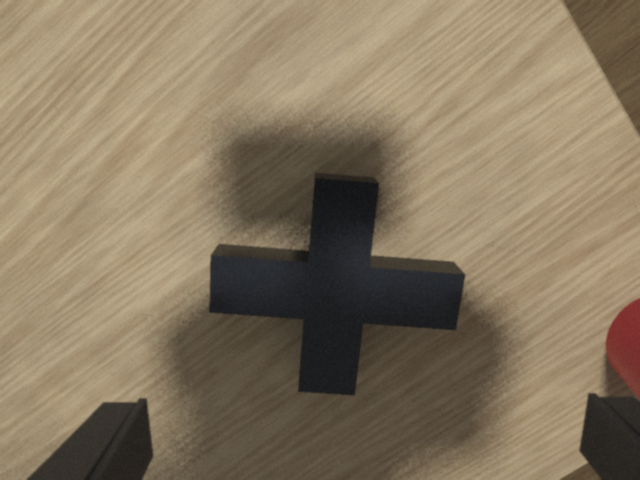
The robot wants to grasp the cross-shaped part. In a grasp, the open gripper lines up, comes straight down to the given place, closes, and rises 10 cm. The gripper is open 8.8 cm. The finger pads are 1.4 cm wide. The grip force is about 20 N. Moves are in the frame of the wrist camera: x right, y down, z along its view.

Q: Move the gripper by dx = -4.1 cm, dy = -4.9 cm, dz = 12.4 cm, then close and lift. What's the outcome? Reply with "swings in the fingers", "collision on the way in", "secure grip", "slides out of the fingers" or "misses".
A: collision on the way in

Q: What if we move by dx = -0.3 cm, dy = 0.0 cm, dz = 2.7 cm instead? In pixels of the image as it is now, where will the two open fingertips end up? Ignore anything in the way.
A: (176, 385) and (513, 381)

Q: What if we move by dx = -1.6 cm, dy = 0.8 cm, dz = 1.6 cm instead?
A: (105, 433) and (476, 429)

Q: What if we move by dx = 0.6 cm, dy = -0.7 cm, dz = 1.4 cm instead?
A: (197, 373) and (573, 369)

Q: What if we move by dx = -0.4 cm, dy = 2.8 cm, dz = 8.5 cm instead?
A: (220, 411) and (449, 408)

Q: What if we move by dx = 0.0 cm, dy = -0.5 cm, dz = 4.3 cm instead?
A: (201, 353) and (500, 349)
